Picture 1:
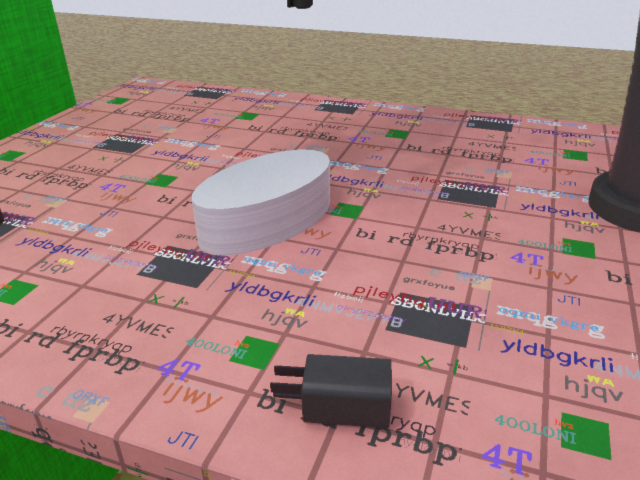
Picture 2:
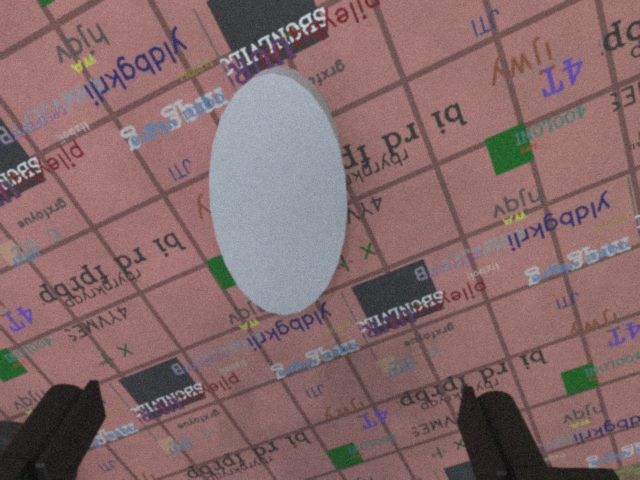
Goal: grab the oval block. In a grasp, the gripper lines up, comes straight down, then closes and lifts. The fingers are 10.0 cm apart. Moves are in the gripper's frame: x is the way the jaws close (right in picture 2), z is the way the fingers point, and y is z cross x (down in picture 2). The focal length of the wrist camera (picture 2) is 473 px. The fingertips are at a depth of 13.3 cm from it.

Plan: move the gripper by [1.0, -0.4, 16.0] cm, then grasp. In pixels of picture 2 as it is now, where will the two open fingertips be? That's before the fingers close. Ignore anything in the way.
[235, 195] and [406, 198]

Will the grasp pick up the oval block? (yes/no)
no

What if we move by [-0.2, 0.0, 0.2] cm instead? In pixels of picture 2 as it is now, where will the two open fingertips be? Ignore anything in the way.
[98, 392] and [449, 397]

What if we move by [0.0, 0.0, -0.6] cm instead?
[94, 413] and [465, 419]

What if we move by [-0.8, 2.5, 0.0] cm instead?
[89, 460] and [420, 465]

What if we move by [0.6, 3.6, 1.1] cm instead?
[152, 458] and [453, 463]

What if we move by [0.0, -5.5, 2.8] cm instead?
[110, 179] and [460, 184]

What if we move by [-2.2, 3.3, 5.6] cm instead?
[121, 360] and [360, 364]

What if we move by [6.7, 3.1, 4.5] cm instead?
[336, 378] and [589, 382]
